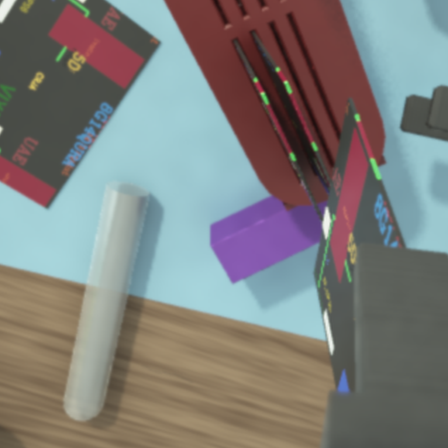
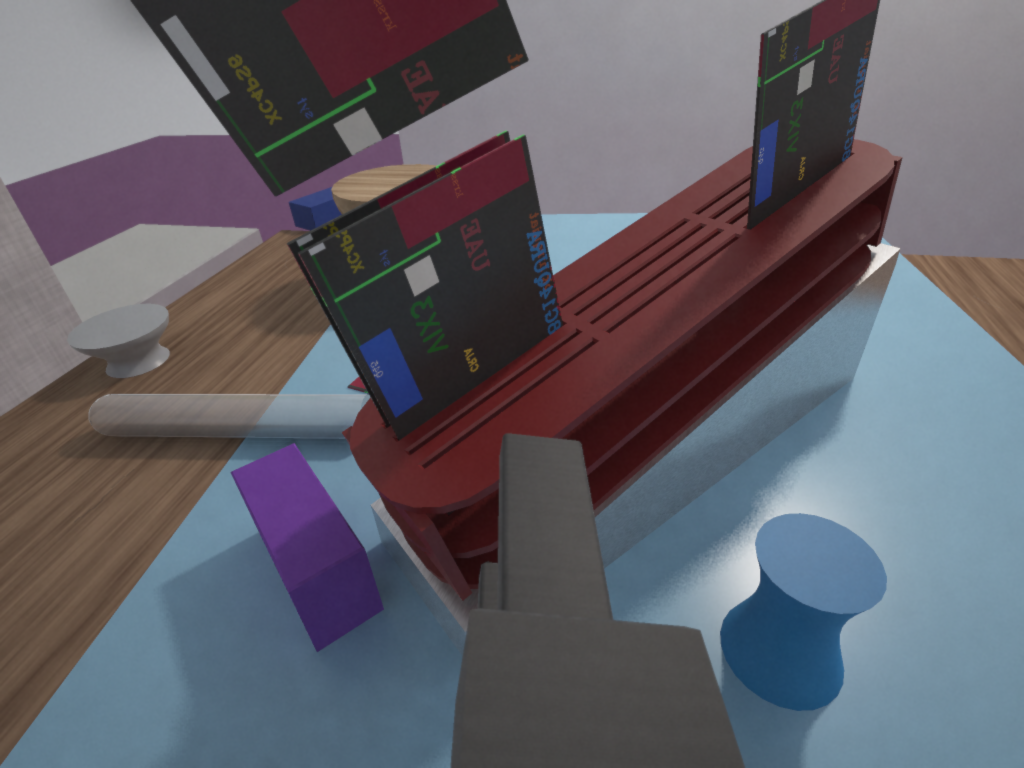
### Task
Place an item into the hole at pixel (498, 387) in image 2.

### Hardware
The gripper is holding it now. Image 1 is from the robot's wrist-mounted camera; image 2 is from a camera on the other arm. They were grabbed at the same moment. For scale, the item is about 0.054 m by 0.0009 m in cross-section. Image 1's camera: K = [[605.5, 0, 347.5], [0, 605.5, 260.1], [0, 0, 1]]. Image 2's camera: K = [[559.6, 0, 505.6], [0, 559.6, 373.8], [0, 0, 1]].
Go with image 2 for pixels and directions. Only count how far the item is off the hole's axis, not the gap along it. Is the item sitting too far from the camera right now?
Yes
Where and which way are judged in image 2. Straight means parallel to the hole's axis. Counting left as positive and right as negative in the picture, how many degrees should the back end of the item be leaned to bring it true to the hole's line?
-11°
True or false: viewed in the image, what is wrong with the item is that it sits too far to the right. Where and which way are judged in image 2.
False
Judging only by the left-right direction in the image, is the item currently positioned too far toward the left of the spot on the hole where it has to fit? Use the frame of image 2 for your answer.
Yes
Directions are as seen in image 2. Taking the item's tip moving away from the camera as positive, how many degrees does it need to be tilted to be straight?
5°
